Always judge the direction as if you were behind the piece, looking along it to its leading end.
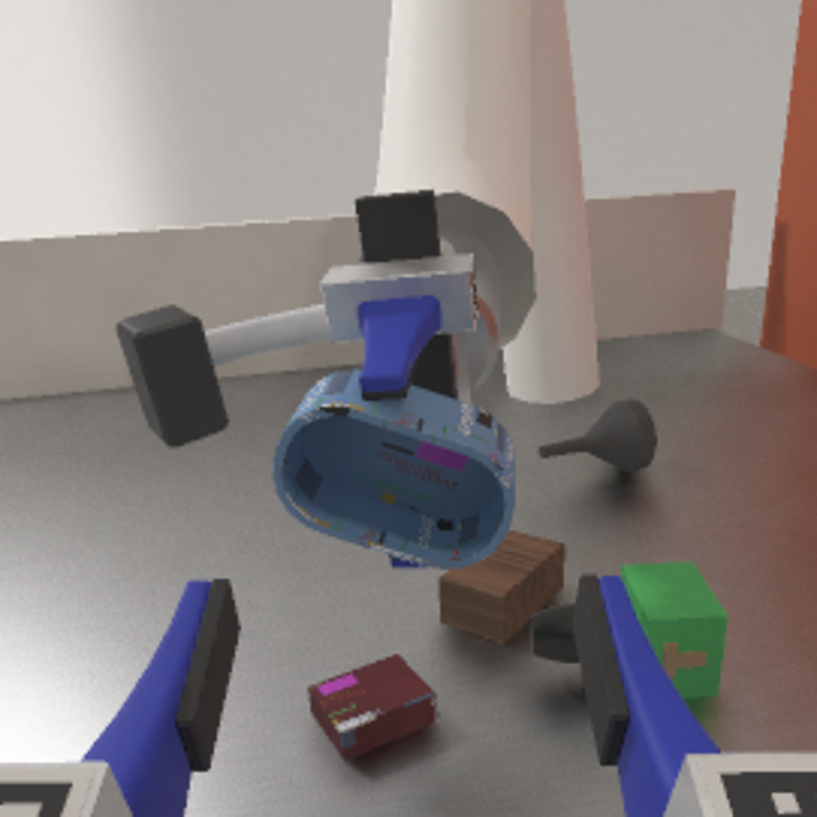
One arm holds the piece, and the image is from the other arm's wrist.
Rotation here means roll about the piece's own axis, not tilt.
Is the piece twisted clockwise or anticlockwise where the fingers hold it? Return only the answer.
anticlockwise
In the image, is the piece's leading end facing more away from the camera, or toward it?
toward
